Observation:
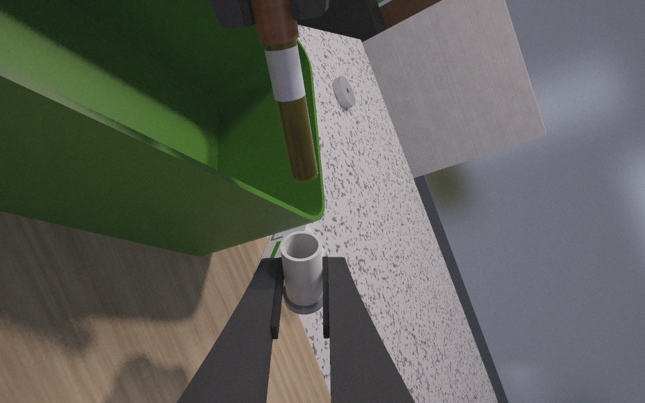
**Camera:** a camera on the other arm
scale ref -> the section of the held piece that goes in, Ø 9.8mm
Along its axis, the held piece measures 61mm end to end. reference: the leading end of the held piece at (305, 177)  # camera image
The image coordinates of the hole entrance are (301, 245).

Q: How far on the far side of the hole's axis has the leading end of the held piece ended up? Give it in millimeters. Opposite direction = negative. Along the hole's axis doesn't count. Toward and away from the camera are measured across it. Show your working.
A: Leading end at (305, 177), hole at (301, 245)
Gap along the axis ≈ 25.9 mm
Pushed straight in, it lands at (308, 228)
Its miss has a component of 15.9 px farther from the camera
Scale that way ≈ 1.8 px/mm
Offset = 15.9 / 1.8 = 8.8 mm
Final answer: 8.8
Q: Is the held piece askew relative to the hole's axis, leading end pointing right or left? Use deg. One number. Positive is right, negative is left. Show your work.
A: Leading end at (305, 177)
50 mm back along its center line: (277, 27)
If it were straight, that would be at (295, 30)
The difference has a component of 18.4 px left
At about 3.56 px/mm, that's 18.4 / 3.56 = 5.2 mm
Its tail end leans asin(5.2 / 50) = 6° that way, so its leading end points right
Final answer: 6
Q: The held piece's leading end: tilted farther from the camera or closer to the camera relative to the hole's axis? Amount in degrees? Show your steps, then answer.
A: If it were straight, the held piece would be seen about 54° from end-on
It's seen about 61° from end-on
Its tail end leans 61 - 54 = 7° farther from the camera, so its leading end points closer to the camera
Final answer: Closer, 7°
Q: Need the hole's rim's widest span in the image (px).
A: 35 px
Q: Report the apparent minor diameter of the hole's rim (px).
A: 25 px
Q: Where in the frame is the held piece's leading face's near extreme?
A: (305, 183)
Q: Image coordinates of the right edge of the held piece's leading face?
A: (317, 175)
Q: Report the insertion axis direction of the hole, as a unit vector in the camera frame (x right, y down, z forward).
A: [0.02, 0.77, 0.64]
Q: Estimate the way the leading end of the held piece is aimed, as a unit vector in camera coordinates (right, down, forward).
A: [0.13, 0.83, 0.55]
